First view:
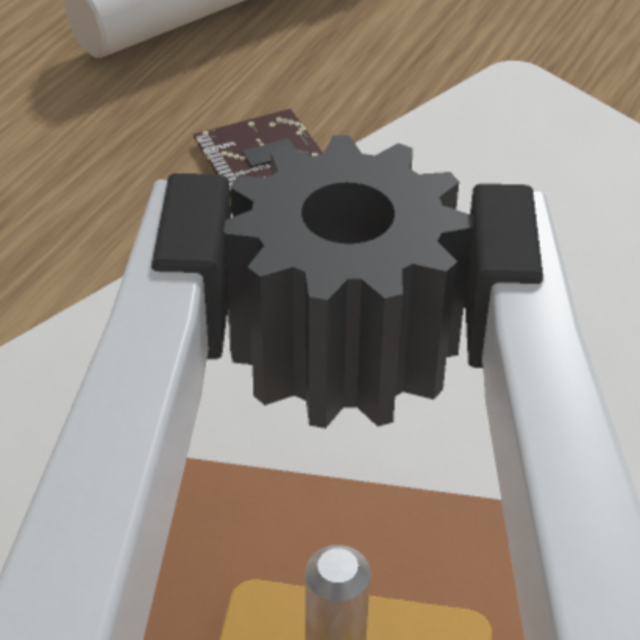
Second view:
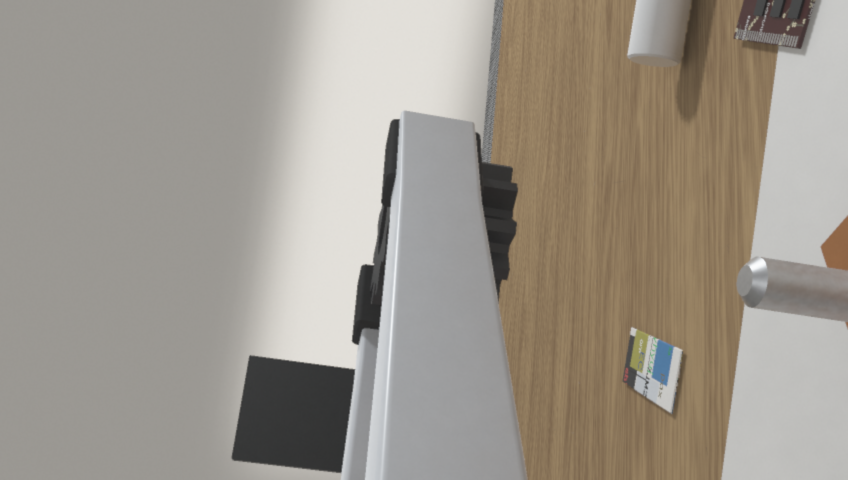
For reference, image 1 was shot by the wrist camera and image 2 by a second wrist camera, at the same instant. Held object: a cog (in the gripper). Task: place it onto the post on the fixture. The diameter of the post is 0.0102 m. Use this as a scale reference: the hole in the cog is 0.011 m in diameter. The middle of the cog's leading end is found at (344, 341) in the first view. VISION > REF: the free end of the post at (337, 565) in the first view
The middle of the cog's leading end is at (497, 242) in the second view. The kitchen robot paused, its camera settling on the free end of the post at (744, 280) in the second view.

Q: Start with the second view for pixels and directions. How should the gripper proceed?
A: It's lined up and straight, so push it straight on.
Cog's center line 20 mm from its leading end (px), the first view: (347, 225)
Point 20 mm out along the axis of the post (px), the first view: (340, 485)
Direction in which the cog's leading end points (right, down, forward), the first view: [-0.03, 0.73, 0.69]
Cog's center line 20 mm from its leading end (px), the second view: (393, 227)
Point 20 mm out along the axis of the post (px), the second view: (648, 265)
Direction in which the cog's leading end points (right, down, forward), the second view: [0.98, 0.15, 0.12]
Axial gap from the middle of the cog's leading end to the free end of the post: 50 mm
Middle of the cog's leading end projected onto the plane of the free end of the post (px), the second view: (744, 280)
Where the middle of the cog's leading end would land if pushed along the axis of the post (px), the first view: (338, 566)
